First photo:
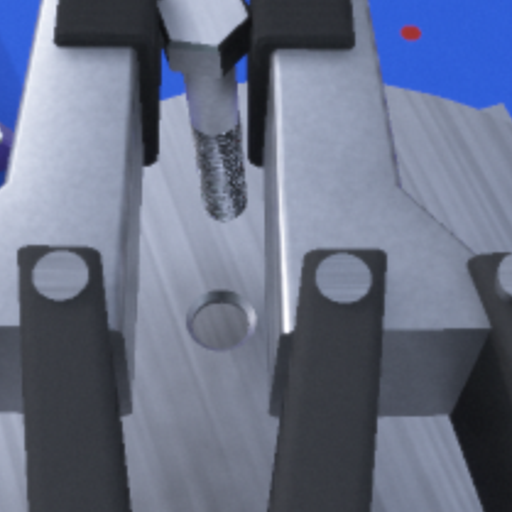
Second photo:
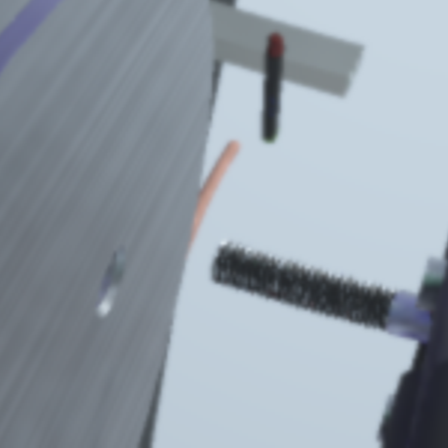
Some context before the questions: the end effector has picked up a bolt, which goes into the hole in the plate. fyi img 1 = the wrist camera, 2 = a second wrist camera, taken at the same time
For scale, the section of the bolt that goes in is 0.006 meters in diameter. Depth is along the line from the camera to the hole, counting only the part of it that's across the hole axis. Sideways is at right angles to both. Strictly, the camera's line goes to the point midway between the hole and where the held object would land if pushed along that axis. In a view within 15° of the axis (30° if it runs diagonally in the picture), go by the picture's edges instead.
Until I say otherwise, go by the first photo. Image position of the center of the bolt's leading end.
(224, 202)
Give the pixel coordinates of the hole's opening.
(221, 320)
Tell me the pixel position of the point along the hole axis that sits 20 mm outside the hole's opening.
(224, 240)
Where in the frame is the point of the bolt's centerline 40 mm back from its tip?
(204, 25)
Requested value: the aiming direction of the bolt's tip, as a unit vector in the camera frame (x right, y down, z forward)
[0.07, 0.57, 0.82]
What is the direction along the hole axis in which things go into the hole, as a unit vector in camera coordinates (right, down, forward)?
[0.00, 0.66, 0.75]
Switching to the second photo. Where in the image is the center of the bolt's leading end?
(218, 260)
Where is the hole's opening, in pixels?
(111, 281)
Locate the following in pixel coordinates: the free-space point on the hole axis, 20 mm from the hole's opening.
(278, 336)
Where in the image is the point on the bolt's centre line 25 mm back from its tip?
(414, 316)
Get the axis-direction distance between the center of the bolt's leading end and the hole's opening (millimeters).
9.6 mm
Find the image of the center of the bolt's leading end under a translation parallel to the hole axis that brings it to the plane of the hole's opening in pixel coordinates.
(145, 236)
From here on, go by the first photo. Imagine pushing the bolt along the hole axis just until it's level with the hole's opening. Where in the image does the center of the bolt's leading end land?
(223, 241)
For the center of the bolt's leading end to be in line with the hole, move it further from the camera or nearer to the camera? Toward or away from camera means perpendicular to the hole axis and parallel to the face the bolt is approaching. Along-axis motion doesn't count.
Nearer
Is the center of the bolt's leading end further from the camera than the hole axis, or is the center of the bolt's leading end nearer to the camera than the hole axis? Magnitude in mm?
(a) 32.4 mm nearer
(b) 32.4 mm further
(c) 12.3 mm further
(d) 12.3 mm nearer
c
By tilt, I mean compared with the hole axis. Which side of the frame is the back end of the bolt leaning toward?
Left
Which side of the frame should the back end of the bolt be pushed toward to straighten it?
Right
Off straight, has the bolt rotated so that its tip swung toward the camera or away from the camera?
Away from the camera
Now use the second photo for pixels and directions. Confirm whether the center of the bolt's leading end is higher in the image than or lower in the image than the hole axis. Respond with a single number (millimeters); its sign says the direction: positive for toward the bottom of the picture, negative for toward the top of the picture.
-6.8
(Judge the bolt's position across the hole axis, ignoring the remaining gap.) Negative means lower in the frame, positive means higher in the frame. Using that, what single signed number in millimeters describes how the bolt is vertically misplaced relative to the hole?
+6.8 mm
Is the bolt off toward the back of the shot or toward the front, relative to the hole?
Toward the back
